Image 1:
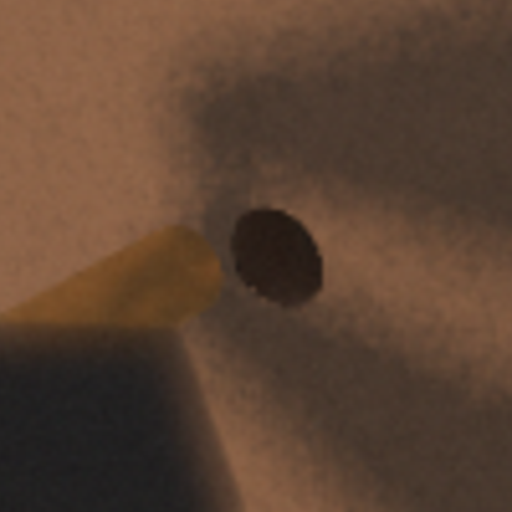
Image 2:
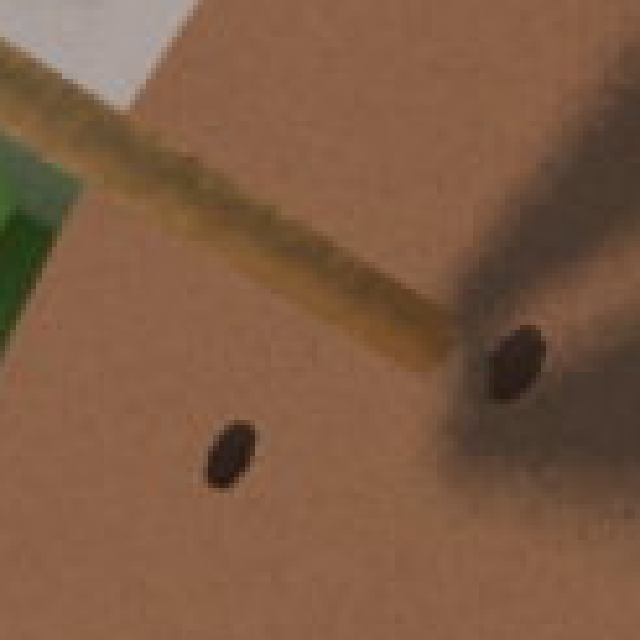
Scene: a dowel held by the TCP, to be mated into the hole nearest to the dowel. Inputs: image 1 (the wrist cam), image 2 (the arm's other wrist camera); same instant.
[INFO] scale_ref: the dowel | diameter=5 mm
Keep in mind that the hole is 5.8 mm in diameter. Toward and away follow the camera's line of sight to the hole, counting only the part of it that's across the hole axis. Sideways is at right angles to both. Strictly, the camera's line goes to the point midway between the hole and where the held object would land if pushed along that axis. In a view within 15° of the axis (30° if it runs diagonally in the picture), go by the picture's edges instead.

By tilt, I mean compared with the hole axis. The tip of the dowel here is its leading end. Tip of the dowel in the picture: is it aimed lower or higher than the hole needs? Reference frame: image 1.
lower
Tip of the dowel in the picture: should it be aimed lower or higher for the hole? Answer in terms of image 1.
higher
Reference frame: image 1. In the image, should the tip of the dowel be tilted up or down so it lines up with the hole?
up
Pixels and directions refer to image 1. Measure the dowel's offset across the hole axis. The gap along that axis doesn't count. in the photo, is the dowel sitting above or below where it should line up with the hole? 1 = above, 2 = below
1
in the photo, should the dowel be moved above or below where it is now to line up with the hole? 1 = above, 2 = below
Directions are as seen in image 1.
2
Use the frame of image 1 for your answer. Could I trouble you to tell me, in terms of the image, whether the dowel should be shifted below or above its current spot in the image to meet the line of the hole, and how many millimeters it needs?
Below, 2.5 mm
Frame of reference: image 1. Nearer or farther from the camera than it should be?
farther
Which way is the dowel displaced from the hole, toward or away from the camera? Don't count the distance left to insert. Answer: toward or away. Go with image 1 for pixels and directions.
away
